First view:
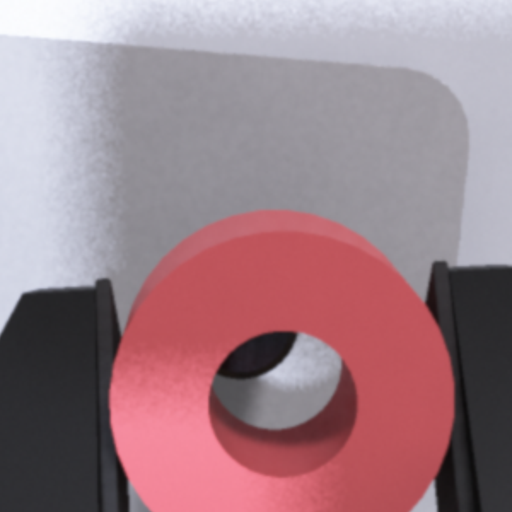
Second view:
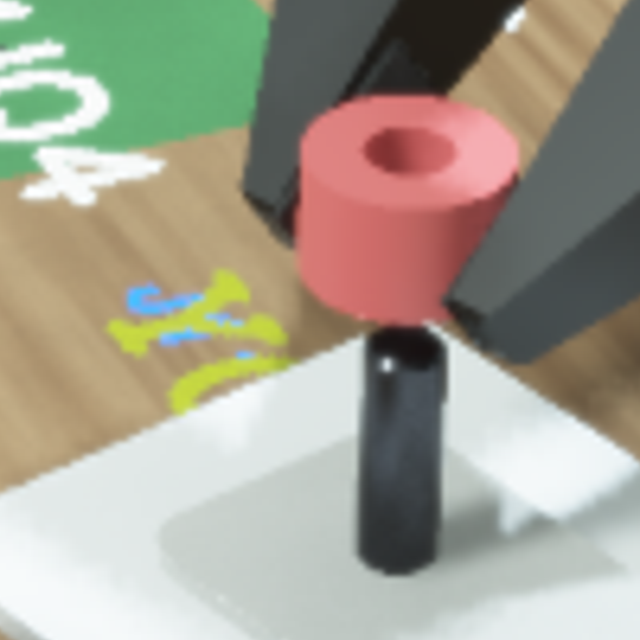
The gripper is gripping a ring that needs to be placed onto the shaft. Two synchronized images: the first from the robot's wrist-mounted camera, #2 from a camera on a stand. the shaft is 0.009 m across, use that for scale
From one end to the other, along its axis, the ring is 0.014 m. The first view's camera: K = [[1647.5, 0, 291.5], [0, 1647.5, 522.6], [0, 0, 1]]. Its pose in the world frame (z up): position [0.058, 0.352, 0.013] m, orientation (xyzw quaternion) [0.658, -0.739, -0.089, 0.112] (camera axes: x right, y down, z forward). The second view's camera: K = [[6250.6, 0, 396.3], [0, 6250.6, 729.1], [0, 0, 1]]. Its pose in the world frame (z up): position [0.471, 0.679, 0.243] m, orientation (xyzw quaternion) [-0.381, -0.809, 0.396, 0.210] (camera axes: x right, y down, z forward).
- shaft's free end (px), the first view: (240, 323)
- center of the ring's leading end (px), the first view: (274, 364)
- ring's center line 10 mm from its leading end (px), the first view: (280, 392)
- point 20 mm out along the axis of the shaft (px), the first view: (246, 373)
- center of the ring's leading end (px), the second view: (404, 268)
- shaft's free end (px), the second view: (405, 343)
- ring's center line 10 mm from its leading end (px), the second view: (408, 185)
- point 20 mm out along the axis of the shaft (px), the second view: (413, 178)
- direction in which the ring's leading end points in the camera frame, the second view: [-0.04, 0.80, 0.60]
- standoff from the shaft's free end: 7.3 mm
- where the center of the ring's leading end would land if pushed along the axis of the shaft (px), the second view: (402, 327)
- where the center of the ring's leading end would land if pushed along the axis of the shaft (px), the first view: (271, 346)
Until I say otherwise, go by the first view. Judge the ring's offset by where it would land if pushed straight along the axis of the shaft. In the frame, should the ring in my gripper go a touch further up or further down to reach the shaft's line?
up
